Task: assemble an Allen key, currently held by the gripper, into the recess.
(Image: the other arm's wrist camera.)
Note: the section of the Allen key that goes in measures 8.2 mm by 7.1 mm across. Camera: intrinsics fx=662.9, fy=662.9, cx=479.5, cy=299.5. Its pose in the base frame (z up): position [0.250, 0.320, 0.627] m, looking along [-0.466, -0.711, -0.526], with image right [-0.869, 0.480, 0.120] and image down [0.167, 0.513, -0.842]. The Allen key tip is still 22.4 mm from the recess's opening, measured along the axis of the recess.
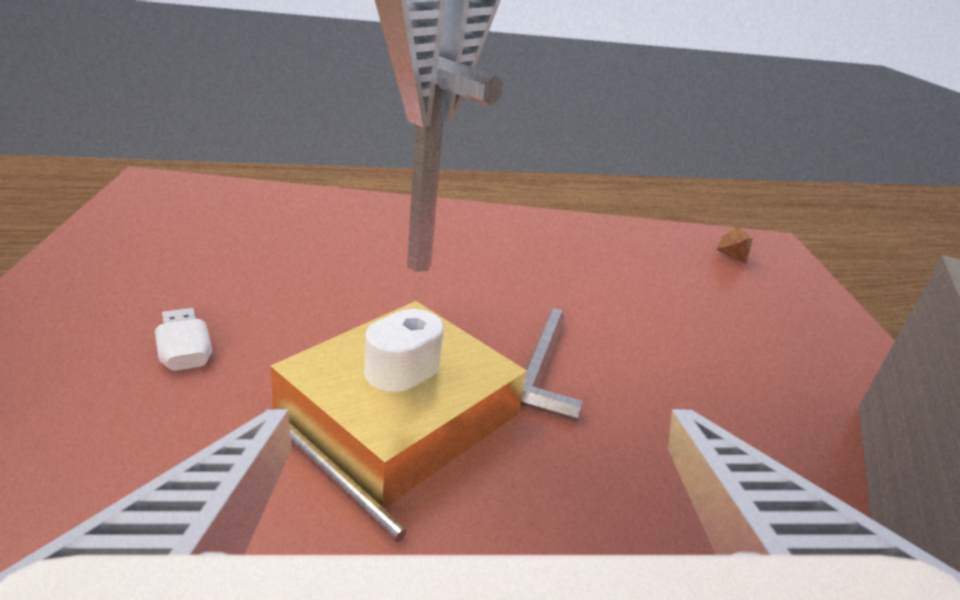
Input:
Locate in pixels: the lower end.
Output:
x=419, y=267
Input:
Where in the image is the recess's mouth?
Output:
x=414, y=323
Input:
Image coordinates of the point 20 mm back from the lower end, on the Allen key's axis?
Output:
x=423, y=212
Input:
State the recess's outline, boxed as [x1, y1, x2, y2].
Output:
[402, 317, 426, 330]
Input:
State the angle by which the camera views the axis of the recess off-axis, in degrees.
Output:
55.6
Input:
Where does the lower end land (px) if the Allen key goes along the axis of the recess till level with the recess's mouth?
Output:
x=414, y=323
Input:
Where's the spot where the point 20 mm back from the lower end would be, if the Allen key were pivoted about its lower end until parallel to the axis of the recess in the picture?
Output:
x=423, y=212
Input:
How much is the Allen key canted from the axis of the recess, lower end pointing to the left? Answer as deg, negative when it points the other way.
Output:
-0.5
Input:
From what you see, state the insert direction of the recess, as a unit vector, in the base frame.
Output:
[0.00, 0.00, -1.00]
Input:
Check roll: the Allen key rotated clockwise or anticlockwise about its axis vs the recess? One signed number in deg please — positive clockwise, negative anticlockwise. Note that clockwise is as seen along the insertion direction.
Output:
0.0
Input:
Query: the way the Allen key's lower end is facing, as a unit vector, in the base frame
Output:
[-0.01, 0.00, -1.00]
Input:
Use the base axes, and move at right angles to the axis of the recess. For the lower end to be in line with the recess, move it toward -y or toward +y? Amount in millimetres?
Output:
0.1 mm +y
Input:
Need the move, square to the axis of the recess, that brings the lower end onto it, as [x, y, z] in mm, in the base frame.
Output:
[0.0, 0.1, 0.0]
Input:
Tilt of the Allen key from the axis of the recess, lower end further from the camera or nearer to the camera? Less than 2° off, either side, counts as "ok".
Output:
ok
